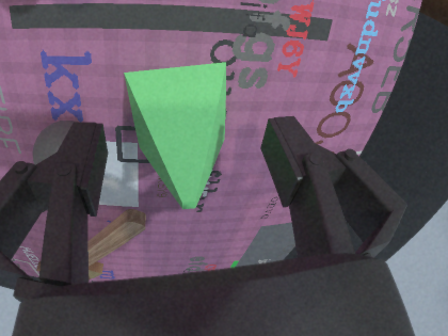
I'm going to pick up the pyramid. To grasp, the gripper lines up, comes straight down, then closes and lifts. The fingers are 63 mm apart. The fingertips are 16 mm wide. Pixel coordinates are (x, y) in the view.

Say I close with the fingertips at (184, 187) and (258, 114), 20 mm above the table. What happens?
It slips out as the fingers close.
